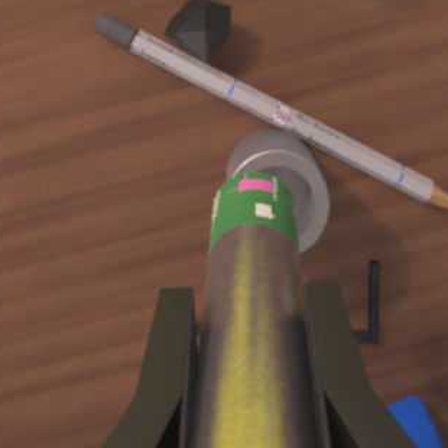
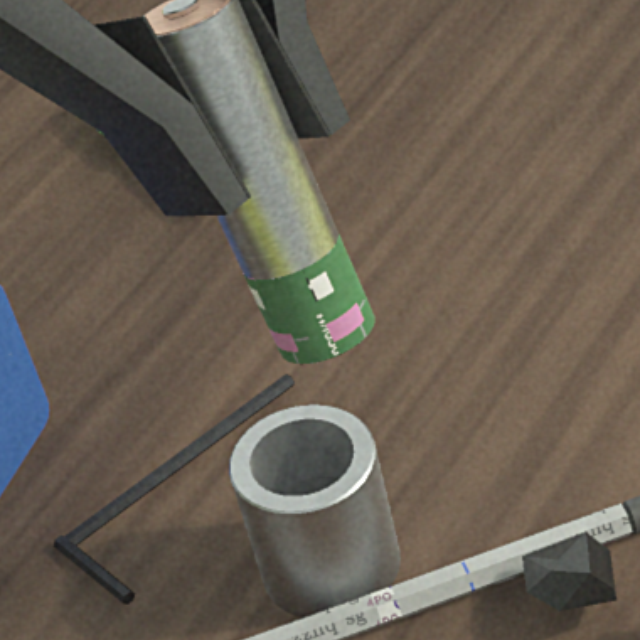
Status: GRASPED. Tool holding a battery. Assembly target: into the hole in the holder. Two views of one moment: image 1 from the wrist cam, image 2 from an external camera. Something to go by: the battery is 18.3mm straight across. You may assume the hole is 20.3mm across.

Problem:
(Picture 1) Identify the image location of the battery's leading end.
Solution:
[254, 207]
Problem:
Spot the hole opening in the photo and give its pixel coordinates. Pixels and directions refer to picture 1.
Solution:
[277, 204]
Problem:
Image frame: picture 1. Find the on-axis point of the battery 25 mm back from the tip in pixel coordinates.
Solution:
[253, 289]
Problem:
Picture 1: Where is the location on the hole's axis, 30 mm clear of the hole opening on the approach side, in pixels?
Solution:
[285, 243]
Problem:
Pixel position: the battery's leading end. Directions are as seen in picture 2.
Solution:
[328, 336]
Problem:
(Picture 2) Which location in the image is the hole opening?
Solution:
[301, 456]
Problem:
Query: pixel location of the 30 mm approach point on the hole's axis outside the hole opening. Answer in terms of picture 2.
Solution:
[271, 346]
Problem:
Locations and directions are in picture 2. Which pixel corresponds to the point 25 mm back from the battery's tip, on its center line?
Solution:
[275, 218]
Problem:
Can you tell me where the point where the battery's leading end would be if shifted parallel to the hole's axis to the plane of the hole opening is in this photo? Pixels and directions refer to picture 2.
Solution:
[357, 454]
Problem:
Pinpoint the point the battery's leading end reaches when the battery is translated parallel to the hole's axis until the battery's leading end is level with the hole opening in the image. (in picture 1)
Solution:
[251, 173]
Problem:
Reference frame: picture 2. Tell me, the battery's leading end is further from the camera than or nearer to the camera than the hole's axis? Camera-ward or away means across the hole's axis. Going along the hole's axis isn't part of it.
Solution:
nearer
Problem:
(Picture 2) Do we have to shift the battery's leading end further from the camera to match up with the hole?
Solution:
yes
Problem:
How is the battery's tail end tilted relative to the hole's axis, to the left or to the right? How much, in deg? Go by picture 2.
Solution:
9° left
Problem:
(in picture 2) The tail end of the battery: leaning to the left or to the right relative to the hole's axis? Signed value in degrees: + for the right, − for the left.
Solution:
-9
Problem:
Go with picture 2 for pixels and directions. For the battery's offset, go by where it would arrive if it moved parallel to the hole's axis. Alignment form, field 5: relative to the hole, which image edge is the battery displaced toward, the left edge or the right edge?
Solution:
Right edge
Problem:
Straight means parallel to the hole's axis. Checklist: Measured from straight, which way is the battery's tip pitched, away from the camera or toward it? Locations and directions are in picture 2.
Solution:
The tip is pitched 17° toward the camera.
